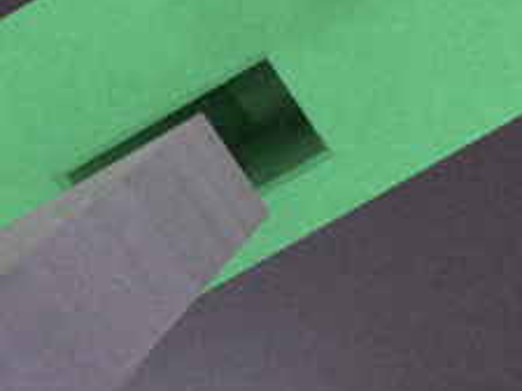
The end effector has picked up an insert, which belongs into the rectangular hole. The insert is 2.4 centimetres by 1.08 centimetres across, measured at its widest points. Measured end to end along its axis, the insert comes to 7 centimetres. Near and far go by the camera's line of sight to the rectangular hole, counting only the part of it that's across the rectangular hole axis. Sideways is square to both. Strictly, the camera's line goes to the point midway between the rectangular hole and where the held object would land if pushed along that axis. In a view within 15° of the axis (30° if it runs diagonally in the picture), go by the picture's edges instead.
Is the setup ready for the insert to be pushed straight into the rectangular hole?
Yes. It's lined up and straight, so slide it straight in.
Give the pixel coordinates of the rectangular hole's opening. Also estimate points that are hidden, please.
(192, 165)
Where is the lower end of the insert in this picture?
(124, 227)
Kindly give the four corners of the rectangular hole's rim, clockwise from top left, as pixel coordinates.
(60, 177), (263, 60), (325, 152), (124, 266)
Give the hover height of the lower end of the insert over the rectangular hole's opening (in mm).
13 mm
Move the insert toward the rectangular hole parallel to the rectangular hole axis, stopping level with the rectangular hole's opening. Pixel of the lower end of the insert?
(192, 165)
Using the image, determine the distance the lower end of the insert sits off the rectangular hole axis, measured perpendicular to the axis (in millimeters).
0 mm
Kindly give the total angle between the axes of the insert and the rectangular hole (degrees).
0°
